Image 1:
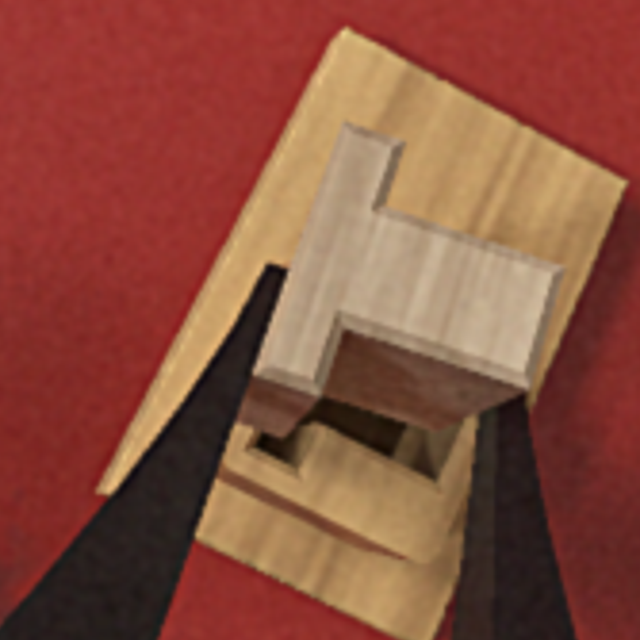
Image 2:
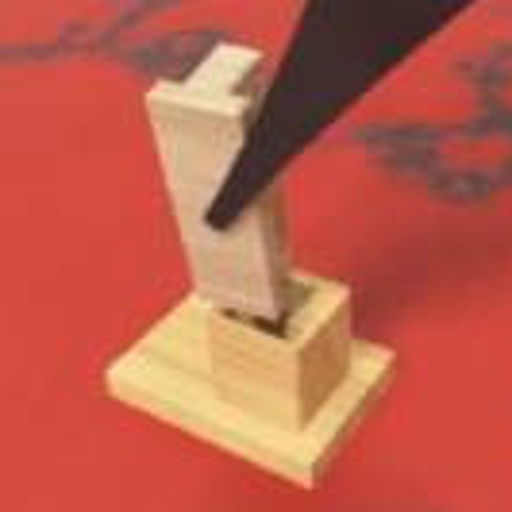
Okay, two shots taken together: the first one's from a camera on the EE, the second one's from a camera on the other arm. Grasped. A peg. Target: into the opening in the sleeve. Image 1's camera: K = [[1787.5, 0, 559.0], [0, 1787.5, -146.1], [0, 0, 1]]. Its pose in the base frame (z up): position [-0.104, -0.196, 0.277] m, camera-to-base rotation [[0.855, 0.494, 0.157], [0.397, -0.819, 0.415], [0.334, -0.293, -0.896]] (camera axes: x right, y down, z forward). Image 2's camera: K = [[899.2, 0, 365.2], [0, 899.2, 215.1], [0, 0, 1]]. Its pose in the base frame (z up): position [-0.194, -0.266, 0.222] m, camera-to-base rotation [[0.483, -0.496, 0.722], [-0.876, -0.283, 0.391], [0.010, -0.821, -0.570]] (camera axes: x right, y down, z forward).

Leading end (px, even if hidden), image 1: [358, 358]
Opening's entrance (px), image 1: [378, 400]
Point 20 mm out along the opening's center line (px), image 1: [429, 395]
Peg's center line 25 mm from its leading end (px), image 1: [383, 330]
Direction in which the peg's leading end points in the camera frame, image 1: [-0.19, 0.35, 0.92]
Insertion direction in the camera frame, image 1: [-0.33, 0.29, 0.90]
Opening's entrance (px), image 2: [279, 302]
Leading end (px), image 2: [257, 281]
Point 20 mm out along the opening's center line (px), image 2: [274, 232]
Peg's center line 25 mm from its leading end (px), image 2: [240, 198]
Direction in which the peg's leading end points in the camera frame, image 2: [0.05, 0.73, 0.68]
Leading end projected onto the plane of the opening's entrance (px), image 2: [259, 314]
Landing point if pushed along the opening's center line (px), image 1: [337, 361]

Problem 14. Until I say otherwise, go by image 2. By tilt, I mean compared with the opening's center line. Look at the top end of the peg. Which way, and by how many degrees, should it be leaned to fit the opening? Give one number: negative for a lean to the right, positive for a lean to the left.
-5°

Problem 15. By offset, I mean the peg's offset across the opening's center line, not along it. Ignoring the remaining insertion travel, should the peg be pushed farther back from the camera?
Yes.

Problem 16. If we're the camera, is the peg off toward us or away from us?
toward us

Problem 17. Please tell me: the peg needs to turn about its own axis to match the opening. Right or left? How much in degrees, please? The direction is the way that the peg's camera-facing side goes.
7° left

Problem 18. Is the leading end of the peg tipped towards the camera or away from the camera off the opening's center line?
Away

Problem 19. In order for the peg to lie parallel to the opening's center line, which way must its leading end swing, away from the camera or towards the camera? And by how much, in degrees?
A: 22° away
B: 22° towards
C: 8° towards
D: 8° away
C
